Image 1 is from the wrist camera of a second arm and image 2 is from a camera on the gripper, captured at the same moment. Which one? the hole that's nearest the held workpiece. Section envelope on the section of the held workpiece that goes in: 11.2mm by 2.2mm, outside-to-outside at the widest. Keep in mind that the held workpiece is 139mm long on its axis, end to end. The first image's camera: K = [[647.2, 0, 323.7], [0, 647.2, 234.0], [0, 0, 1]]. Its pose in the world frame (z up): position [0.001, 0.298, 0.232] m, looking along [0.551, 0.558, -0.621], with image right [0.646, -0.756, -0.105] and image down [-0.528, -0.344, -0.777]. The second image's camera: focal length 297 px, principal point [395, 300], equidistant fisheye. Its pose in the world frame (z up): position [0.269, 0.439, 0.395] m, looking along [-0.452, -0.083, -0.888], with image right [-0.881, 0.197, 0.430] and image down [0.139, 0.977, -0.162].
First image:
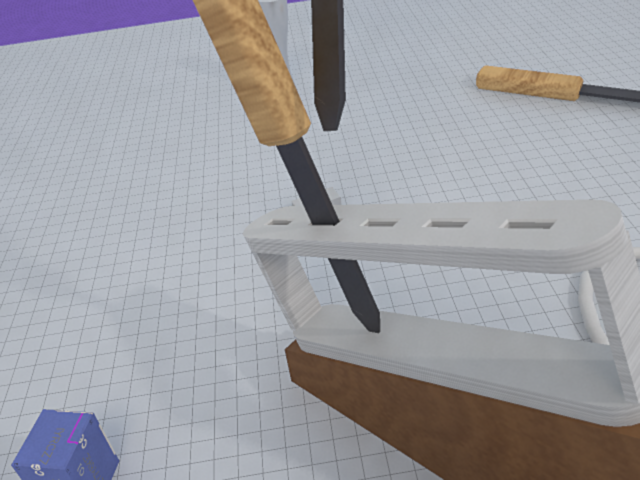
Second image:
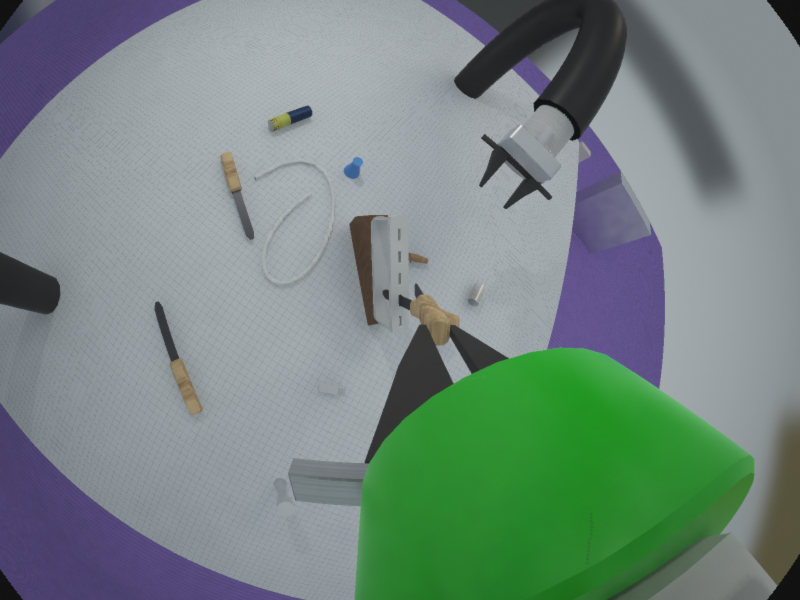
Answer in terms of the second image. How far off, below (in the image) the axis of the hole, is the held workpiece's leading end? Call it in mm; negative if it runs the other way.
3
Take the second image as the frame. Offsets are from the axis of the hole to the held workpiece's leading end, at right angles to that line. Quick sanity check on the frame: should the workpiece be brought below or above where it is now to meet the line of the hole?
Above
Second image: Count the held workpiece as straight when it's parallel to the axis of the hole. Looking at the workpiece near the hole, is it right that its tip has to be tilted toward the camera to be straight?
Yes
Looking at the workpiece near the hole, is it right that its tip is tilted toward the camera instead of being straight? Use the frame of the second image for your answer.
No
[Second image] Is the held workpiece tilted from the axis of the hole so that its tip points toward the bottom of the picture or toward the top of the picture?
up
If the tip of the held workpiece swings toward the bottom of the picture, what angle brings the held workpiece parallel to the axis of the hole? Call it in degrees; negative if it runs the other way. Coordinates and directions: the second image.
7
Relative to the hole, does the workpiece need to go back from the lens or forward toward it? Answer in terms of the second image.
Forward toward the lens, 2 mm.
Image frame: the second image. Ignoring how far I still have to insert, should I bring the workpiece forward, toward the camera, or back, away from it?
I should bring it forward.
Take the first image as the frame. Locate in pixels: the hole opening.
[379, 222]
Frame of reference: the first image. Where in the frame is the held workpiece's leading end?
[330, 131]
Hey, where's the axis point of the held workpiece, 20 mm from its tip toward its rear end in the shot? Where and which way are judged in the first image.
[328, 57]
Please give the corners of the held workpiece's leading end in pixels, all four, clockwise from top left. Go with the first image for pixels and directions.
[323, 131], [334, 130], [337, 130], [326, 131]
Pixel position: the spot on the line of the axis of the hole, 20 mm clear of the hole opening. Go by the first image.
[354, 161]
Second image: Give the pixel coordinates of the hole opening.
[400, 279]
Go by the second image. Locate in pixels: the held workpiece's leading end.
[415, 287]
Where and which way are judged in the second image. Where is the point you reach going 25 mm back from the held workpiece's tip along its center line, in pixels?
[417, 292]
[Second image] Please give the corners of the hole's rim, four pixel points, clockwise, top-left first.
[398, 273], [401, 273], [401, 284], [398, 284]
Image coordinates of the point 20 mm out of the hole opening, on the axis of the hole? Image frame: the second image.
[409, 282]
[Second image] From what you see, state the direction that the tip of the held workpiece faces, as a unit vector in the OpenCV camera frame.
[-0.03, -0.22, 0.98]
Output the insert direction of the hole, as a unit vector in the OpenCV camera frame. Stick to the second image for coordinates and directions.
[-0.47, -0.22, 0.85]
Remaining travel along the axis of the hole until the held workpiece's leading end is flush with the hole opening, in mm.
30 mm
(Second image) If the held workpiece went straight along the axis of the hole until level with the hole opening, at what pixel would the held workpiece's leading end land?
[400, 282]
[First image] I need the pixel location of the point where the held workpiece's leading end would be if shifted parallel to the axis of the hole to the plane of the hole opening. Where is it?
[369, 223]
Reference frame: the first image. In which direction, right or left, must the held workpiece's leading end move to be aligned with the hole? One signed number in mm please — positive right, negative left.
3
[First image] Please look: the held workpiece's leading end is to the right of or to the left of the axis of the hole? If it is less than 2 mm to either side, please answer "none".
left
